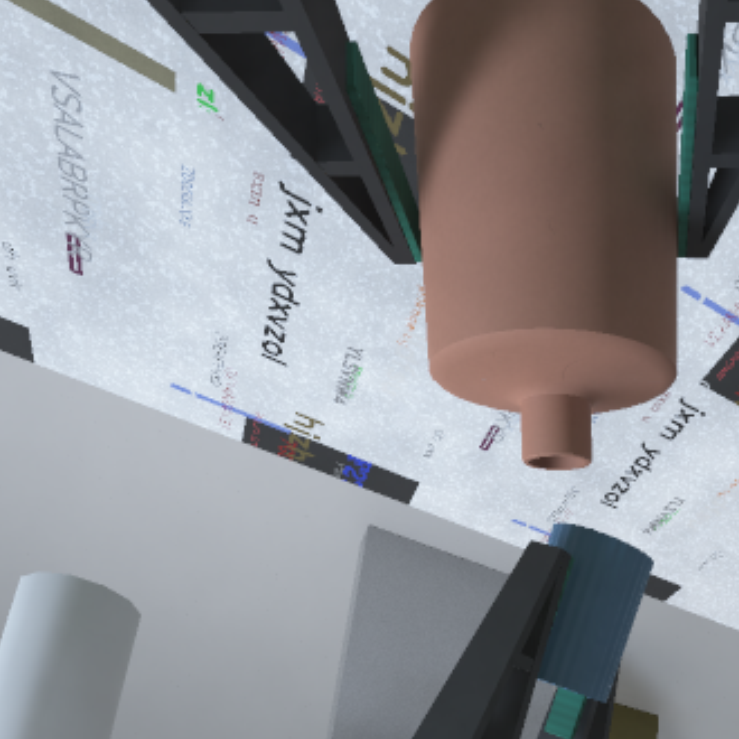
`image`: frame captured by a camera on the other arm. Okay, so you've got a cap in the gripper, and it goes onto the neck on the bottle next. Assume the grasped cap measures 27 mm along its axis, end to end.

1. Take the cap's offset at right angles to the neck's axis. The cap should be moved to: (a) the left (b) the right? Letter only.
a
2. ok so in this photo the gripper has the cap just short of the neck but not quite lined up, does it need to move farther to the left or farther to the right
farther to the left
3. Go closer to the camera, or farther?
Closer.
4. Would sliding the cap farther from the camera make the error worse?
Yes
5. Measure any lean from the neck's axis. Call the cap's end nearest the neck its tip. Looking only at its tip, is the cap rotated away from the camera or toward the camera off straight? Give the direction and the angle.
Away from the camera, 4°
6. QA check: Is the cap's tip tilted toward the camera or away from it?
The tip is tilted 4° away from the camera.
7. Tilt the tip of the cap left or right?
Left
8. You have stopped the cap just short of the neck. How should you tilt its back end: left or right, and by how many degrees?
Right, 20°
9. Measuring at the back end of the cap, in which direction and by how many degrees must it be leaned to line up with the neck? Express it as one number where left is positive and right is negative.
-20°
